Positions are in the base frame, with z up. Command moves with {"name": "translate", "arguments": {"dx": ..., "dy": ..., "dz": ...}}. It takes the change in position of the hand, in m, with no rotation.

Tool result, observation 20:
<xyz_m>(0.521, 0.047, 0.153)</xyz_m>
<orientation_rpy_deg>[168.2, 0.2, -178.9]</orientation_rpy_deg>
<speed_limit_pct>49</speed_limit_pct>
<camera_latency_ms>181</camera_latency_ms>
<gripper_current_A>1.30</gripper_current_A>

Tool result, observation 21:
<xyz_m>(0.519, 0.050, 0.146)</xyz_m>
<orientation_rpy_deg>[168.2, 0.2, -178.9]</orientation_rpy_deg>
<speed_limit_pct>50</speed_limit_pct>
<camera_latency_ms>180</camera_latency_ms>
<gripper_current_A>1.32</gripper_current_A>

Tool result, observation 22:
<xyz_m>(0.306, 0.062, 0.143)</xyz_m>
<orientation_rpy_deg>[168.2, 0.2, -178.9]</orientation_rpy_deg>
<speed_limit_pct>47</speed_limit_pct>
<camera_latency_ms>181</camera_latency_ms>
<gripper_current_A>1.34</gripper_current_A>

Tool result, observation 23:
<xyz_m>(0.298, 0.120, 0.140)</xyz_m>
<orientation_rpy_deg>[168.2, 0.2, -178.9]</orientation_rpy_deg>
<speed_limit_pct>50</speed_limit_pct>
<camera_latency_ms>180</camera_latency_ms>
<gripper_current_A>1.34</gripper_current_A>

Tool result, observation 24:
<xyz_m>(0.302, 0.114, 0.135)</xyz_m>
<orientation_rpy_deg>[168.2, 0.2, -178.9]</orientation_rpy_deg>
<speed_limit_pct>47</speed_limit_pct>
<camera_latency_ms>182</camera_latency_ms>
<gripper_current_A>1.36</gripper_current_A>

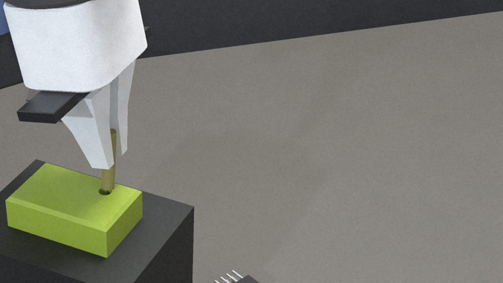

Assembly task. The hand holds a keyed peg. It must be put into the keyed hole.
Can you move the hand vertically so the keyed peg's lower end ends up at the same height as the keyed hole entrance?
{"name": "translate", "arguments": {"dx": 0.000, "dy": 0.000, "dz": -0.001}}
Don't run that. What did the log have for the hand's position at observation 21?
(0.519, 0.050, 0.146)
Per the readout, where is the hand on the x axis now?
0.302
